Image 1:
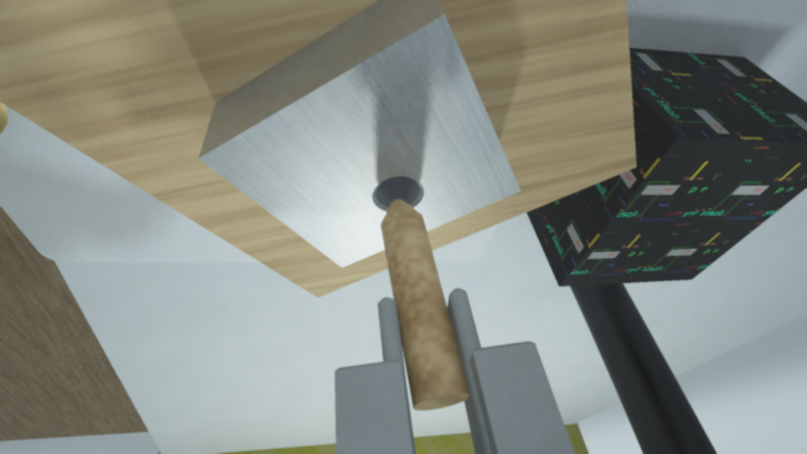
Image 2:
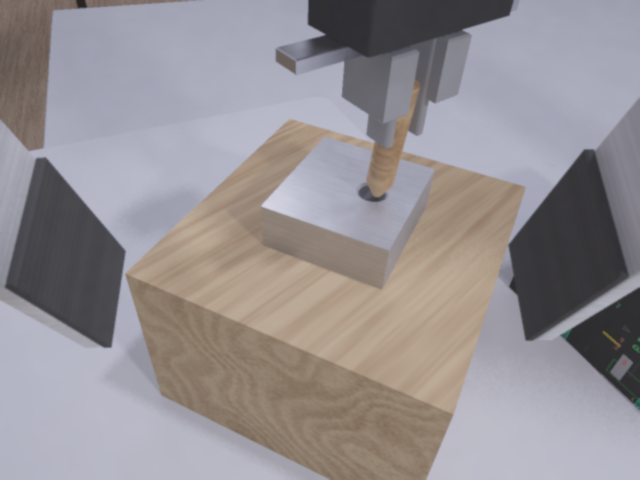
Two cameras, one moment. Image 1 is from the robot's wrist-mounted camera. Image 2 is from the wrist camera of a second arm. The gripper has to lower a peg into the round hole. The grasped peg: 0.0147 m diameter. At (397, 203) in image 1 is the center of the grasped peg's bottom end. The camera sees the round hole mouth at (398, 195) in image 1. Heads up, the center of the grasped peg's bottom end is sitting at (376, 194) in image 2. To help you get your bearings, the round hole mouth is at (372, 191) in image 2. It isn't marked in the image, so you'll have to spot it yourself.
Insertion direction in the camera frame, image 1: [-0.14, -0.76, 0.64]
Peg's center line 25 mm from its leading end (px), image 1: (411, 264)

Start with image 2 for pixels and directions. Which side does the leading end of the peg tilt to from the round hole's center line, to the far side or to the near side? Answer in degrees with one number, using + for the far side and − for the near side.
0
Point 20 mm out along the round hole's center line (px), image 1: (406, 242)
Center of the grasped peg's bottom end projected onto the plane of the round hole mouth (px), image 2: (376, 195)
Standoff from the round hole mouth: 0 mm
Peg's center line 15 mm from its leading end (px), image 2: (382, 172)
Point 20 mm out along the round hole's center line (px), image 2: (376, 160)

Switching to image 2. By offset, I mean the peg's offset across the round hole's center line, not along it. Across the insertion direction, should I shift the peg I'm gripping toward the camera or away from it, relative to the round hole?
I should shift it away from the camera.

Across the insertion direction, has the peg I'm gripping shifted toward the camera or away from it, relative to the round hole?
It has shifted toward the camera.
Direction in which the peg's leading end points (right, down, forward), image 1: [-0.19, -0.79, 0.58]
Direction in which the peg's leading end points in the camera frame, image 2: [-0.12, 0.72, 0.69]
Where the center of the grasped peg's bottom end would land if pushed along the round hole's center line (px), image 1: (397, 202)
